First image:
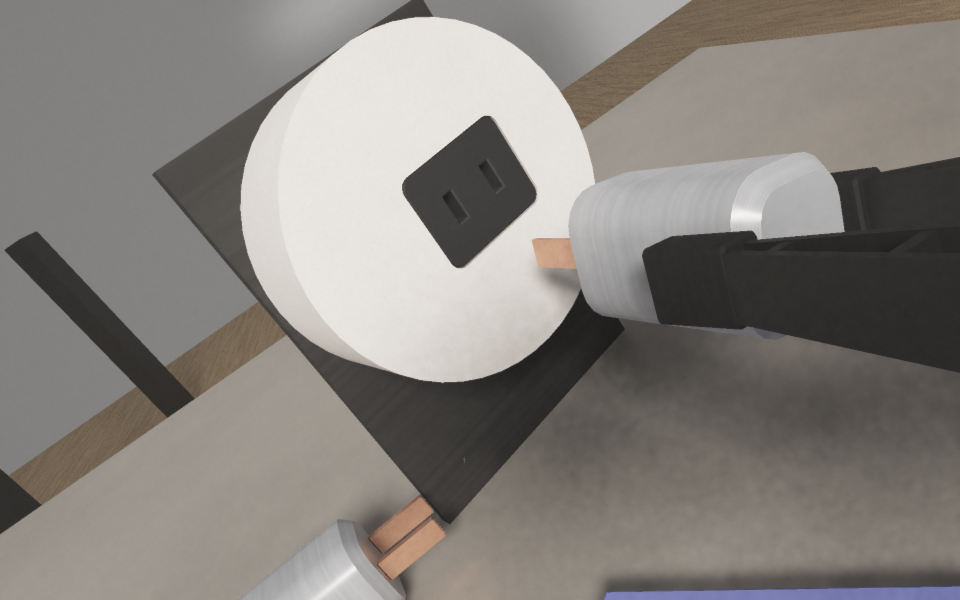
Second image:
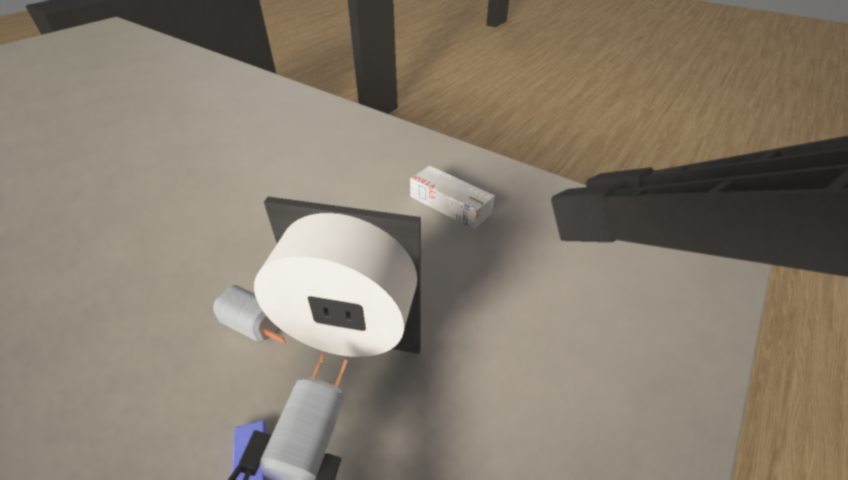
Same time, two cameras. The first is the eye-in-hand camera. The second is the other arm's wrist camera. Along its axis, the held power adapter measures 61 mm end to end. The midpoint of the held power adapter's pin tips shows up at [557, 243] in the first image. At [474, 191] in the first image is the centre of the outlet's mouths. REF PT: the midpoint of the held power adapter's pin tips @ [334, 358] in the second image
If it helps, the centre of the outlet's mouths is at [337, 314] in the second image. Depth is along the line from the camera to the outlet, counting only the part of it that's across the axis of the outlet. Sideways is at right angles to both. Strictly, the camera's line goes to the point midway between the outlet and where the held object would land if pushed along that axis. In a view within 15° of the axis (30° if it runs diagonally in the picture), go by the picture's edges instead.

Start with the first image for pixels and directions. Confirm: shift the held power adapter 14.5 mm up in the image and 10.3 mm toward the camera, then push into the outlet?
No. Tilt the held power adapter's tail end 3° up in the image, pivoting on its tip. Twist it 19° counterclockwise, as seen from its tail end. Then make that move, and slide it straight in.
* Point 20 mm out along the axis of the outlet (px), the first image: [522, 181]
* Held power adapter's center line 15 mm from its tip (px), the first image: [602, 243]
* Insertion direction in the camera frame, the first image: [-0.52, -0.03, 0.85]
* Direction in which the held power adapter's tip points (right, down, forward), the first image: [-0.53, -0.08, 0.85]
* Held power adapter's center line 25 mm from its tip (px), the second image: [316, 401]
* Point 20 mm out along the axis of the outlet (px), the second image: [324, 345]
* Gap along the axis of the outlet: 16.3 mm
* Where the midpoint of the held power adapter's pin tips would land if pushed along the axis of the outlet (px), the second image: [344, 333]
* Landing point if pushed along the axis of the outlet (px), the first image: [517, 246]

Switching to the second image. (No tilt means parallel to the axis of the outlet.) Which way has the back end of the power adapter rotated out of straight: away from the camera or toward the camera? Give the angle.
Away from the camera, 3°
